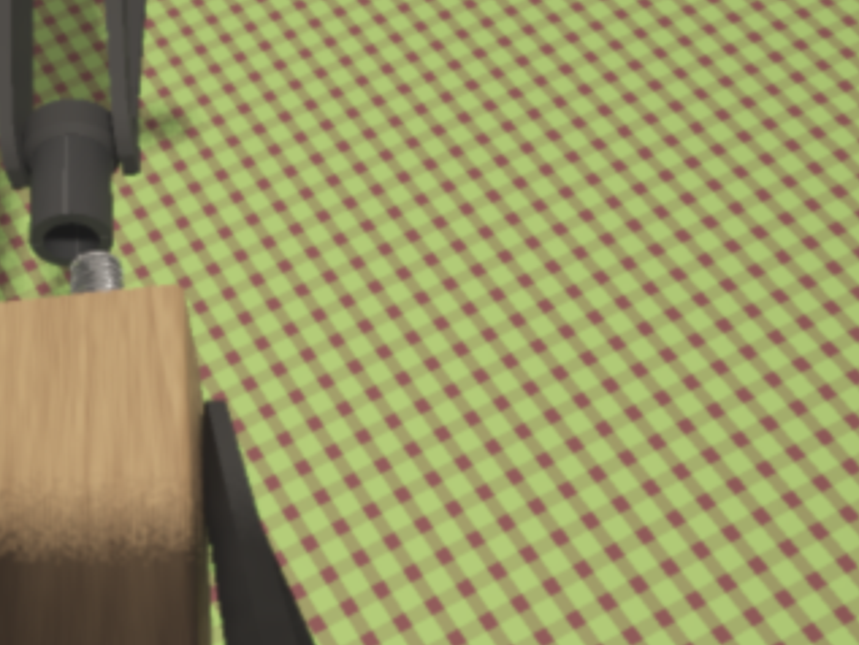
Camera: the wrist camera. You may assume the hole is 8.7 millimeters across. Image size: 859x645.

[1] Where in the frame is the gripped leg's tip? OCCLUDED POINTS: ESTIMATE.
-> (97, 266)
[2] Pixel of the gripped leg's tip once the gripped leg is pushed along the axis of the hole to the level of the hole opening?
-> (96, 237)
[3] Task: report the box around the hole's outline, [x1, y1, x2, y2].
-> [42, 222, 100, 259]
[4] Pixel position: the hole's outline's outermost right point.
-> (100, 241)
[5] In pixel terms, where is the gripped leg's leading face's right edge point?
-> (122, 266)
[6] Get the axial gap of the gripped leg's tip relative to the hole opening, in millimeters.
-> 5.7 mm
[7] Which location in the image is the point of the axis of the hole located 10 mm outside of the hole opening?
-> (71, 293)
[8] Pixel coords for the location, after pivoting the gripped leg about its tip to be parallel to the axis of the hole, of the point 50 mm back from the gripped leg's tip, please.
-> (101, 582)
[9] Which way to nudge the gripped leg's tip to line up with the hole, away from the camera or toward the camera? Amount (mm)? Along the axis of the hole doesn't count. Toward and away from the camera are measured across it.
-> Away, 0.9 mm
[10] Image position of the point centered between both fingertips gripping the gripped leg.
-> (98, 437)
